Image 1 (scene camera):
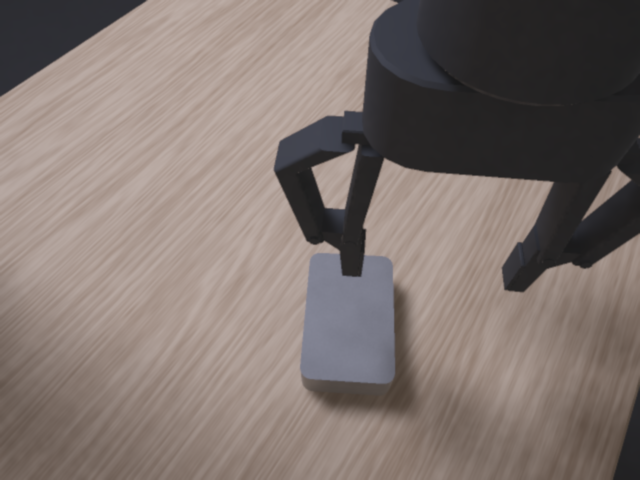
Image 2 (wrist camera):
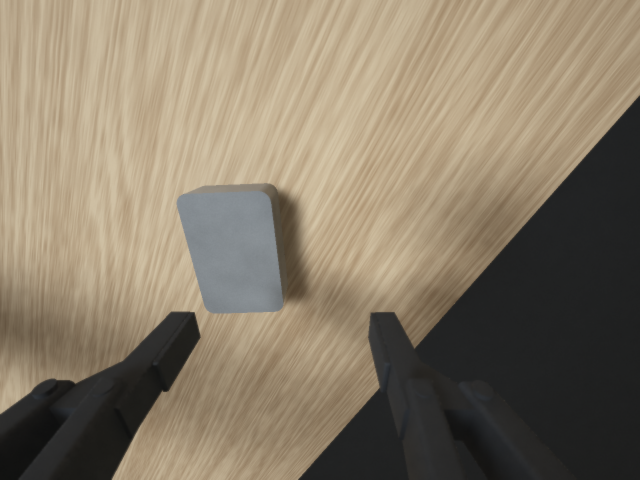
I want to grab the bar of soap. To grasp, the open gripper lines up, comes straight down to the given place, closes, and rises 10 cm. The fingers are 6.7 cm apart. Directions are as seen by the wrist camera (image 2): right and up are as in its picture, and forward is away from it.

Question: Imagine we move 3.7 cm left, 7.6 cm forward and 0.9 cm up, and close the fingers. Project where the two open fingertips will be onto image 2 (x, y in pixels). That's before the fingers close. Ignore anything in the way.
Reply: (198, 274) and (293, 275)

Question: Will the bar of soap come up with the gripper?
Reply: Yes.
